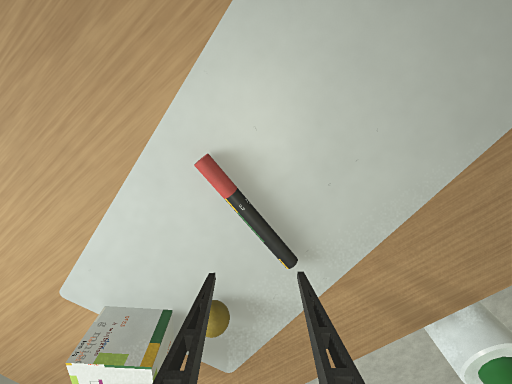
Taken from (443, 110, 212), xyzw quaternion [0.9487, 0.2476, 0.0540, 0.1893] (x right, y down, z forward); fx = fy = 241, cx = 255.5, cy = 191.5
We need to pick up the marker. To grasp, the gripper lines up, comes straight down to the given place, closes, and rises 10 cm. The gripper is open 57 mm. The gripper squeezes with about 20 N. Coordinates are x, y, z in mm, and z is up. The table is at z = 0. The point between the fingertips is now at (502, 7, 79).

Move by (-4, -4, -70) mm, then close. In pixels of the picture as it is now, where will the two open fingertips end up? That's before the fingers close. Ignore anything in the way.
(220, 225) and (279, 225)

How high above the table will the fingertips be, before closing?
10 mm

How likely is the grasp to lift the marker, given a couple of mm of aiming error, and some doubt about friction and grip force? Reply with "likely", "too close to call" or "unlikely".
too close to call

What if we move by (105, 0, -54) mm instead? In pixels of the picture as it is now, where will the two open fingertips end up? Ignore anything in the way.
(319, 277) and (376, 276)

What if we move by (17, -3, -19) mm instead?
(236, 269) and (309, 268)

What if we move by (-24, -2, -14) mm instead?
(187, 251) and (265, 249)

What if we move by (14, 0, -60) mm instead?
(238, 236) and (299, 235)
